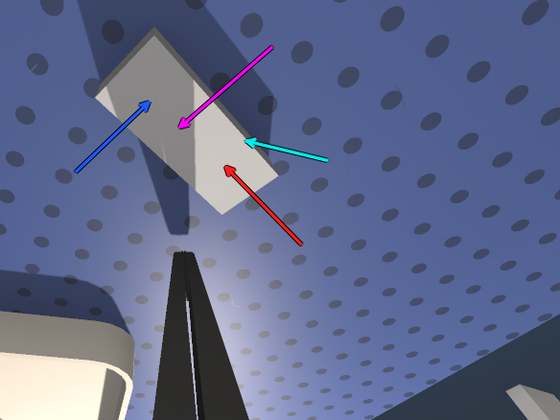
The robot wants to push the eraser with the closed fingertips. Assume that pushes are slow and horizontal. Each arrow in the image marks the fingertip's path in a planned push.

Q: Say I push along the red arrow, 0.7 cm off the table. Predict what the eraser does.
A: It slides along with almost no turn.
